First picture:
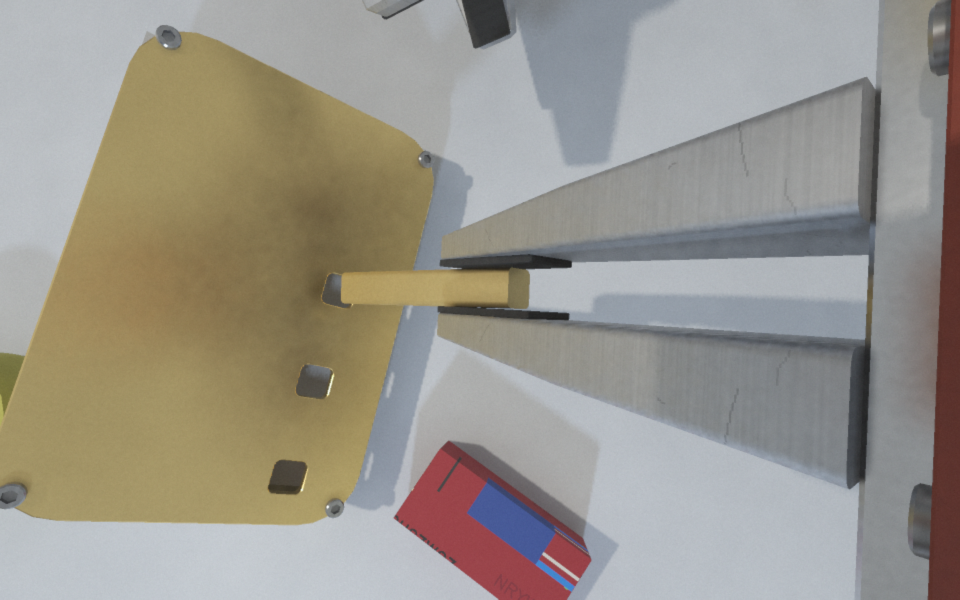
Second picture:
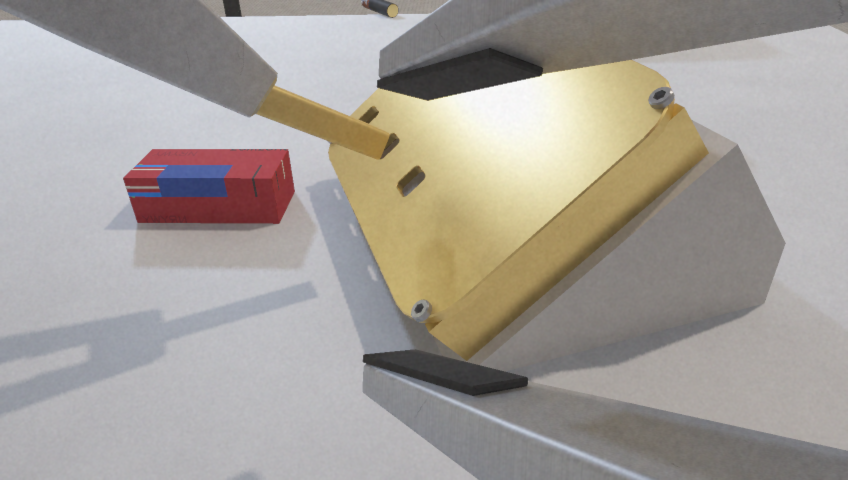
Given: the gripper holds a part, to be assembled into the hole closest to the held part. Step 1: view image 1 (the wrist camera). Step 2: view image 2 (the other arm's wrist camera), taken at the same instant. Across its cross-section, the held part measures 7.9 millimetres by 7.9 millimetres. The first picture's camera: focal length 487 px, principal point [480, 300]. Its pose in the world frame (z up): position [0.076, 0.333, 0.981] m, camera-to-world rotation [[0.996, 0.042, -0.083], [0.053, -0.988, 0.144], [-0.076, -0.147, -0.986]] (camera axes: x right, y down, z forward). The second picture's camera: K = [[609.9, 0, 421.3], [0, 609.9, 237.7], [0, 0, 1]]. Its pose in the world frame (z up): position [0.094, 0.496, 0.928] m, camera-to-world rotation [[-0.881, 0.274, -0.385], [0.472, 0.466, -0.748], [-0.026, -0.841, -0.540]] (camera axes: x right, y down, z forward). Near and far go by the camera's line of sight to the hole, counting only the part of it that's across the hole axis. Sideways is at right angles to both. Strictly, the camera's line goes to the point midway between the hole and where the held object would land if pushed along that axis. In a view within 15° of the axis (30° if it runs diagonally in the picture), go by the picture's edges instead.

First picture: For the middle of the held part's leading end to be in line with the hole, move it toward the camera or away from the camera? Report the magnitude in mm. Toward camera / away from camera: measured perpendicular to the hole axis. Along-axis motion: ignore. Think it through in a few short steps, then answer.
The first picture: tip at [353, 288], hole at [339, 291]
The second picture: tip at [378, 144], hole at [410, 180]
Let g be the gap along the axis, d the offset away from the first picture's camera, and s the offset downward in the first picture
s ≈ -0.7 mm
In the first picture it looks 3.5 mm out along the axis: 0.28 g + 0.96 d + 0.01 s = 3.5
In the second picture it looks 13.4 mm out along the axis: 0.86 g - 0.09 d + 0.5 s = 13.4
Solving: g = 15.9 mm, d = -1.0 mm
Answer: away, 1.0 mm

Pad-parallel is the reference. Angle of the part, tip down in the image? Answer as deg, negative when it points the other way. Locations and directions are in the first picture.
1

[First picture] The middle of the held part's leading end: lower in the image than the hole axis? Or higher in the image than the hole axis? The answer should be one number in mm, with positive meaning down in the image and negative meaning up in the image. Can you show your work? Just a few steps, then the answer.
Tip at [353, 288], hole at [339, 291]
Gap along the axis ≈ 15.9 mm
Pushed straight in, it lands at [336, 288]
Its miss has a component of 2.3 px up in the image
Scale that way ≈ 3.47 px/mm
Offset = 2.3 / 3.47 = 0.7 mm
Answer: -0.7

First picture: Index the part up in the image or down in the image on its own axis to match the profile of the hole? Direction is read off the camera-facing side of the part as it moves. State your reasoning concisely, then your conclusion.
Across its tip, its midline runs from [353, 303] to [354, 273]
Matched to the hole, that would run from [350, 303] to [357, 274]
So it's rolled about 12° down in the image
Answer: up

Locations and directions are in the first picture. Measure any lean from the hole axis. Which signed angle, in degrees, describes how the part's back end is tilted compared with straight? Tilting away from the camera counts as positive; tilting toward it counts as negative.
+21°

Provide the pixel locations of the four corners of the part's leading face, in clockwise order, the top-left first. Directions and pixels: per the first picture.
[341, 272], [366, 274], [365, 304], [340, 303]

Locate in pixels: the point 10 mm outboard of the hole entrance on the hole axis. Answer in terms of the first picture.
[350, 291]

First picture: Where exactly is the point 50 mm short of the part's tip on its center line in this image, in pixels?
[516, 288]

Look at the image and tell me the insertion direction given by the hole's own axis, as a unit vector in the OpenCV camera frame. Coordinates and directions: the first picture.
[-0.54, -0.02, 0.84]

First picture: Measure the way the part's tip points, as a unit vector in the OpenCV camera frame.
[-0.80, -0.01, 0.60]

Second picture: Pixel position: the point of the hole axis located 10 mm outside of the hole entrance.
[388, 159]

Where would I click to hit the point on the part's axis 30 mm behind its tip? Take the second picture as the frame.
[279, 104]

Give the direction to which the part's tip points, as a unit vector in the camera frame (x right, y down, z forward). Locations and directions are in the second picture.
[0.79, 0.24, 0.57]

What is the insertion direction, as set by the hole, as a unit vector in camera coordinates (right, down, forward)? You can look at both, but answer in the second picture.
[0.61, 0.55, 0.58]

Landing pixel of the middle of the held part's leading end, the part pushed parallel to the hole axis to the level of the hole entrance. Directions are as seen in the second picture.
[413, 178]

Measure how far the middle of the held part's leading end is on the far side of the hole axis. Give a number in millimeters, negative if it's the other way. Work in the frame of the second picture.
-0.5
